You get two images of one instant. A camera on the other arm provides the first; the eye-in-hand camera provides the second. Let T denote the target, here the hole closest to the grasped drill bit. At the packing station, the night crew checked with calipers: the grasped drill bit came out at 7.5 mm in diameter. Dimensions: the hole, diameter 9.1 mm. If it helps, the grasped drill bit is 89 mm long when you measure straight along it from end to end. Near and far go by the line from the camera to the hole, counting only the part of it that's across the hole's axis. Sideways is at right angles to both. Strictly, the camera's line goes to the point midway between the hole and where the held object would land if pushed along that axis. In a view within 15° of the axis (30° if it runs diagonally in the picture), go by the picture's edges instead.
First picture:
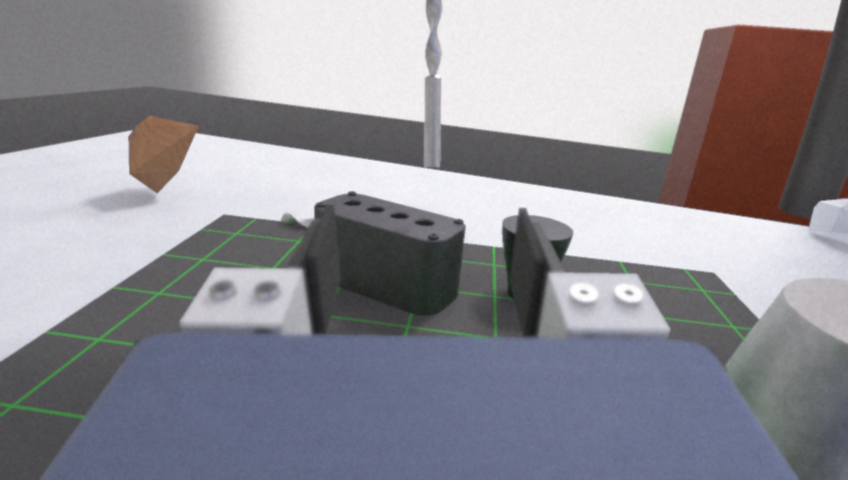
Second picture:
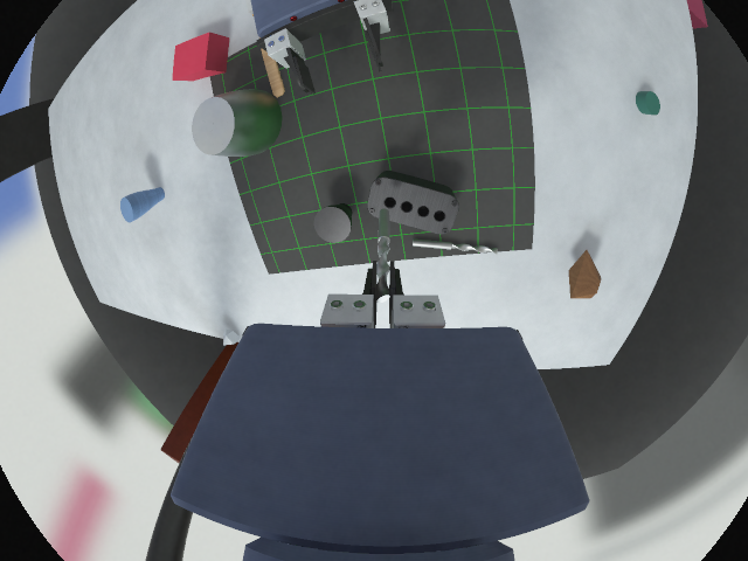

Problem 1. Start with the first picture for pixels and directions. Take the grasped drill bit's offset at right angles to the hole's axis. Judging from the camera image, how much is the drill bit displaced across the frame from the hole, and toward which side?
1.4 mm toward the right

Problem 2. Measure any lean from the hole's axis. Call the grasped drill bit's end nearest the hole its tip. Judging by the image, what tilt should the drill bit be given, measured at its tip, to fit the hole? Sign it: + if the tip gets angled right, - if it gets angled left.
-4°

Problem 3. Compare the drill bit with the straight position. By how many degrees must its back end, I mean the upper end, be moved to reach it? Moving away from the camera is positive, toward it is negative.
-10°

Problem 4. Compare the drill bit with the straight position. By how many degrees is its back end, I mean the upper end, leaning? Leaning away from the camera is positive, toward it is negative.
+10°
